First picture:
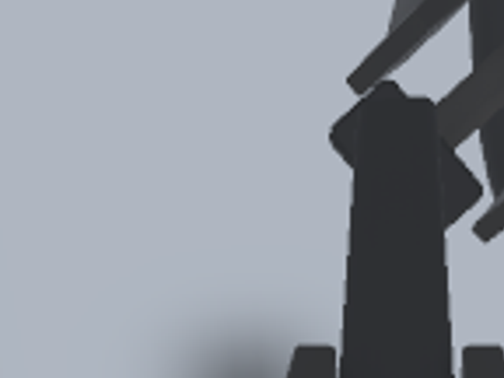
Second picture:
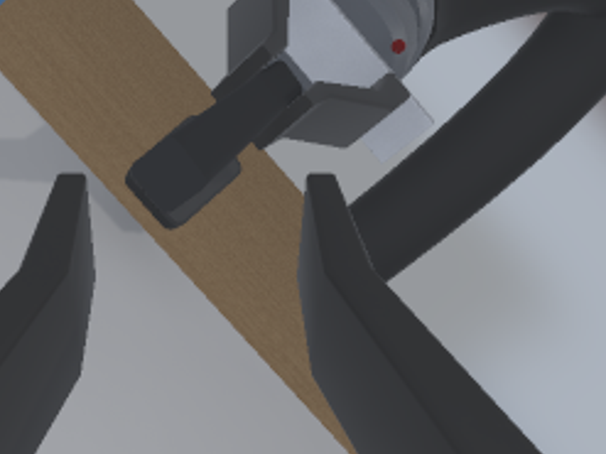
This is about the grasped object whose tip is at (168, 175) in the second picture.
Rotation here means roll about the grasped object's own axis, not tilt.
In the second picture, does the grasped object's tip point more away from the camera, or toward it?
Toward
